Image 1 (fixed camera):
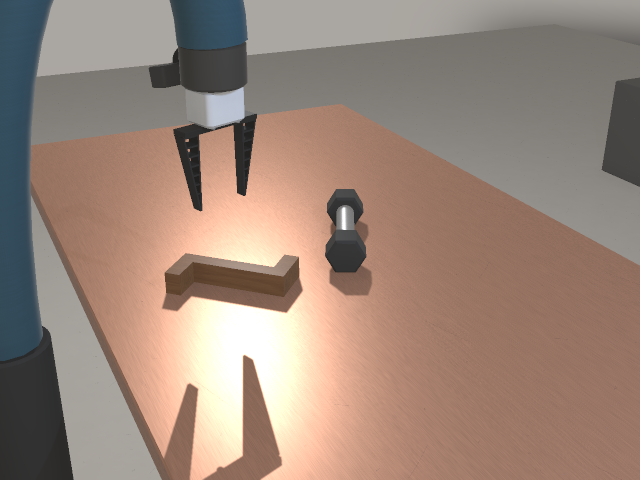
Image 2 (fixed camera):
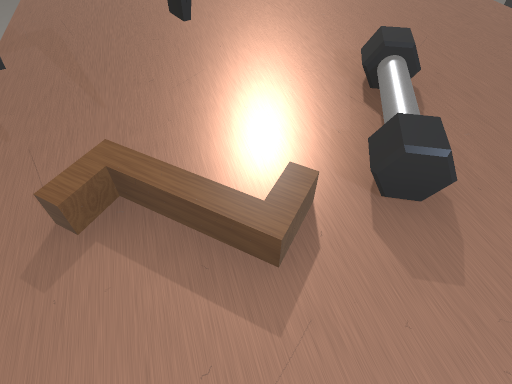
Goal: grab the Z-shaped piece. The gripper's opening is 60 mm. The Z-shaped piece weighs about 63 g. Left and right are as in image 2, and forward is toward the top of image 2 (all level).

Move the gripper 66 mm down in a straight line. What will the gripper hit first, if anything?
Nothing
